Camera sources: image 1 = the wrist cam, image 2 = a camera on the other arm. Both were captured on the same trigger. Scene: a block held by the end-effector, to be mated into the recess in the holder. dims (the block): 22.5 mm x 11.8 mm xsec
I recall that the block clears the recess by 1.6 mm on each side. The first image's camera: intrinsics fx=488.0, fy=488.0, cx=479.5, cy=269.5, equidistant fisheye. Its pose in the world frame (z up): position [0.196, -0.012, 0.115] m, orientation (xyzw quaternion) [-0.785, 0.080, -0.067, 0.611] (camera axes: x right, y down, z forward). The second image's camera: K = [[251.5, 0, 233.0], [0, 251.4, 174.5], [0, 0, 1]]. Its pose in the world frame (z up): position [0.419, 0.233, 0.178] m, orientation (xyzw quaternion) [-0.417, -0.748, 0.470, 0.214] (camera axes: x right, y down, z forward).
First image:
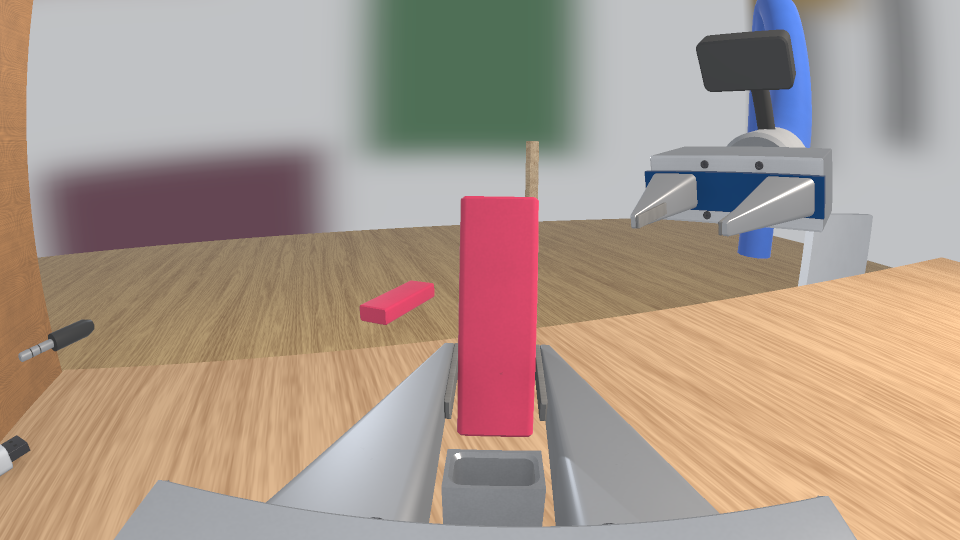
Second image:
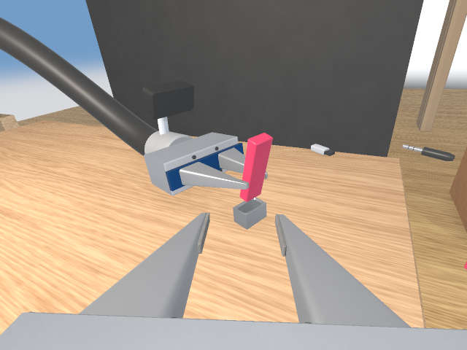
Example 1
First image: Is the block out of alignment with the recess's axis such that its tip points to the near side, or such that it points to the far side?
near side
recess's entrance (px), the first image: [494, 468]
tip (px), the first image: [495, 431]
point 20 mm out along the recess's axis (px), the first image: [495, 415]
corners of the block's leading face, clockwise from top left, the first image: [461, 424], [528, 426], [530, 437], [459, 435]
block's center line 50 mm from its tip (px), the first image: [498, 267]
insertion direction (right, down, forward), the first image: [-0.01, 0.97, 0.24]
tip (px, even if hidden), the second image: [250, 195]
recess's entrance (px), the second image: [249, 205]
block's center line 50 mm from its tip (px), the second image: [257, 156]
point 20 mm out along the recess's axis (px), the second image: [248, 189]
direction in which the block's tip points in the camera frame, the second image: [-0.09, 0.78, 0.62]
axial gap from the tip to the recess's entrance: 13.4 mm
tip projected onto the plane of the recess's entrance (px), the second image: [250, 205]
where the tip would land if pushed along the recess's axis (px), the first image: [494, 465]
